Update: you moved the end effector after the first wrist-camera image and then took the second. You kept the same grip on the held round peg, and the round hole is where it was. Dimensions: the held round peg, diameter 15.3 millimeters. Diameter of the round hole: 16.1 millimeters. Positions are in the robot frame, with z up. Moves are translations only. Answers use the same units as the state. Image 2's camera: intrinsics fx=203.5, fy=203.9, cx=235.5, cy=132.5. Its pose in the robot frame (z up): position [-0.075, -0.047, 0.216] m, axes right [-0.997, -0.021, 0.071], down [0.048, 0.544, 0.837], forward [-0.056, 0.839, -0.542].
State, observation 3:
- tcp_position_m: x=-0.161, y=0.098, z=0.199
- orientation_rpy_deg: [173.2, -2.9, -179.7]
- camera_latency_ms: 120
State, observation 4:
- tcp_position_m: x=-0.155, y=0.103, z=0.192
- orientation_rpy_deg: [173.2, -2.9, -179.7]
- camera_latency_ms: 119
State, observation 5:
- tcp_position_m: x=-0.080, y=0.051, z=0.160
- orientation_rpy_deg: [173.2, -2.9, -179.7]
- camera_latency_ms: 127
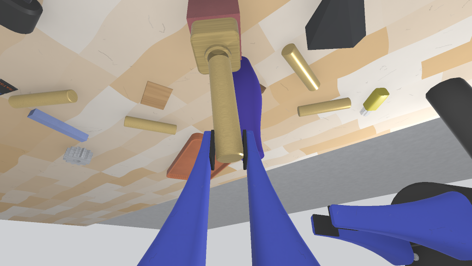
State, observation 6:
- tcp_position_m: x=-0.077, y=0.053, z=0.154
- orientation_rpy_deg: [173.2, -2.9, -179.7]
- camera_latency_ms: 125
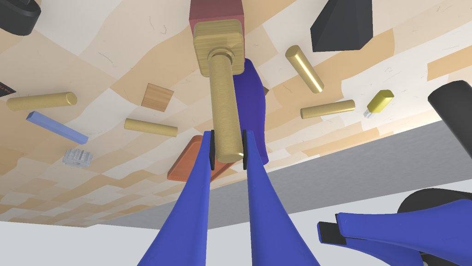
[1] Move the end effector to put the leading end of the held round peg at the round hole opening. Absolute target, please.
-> x=-0.078, y=0.058, z=0.146

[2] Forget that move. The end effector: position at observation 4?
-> x=-0.155, y=0.103, z=0.192

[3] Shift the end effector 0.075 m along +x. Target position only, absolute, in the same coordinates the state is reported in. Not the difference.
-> x=-0.002, y=0.053, z=0.154
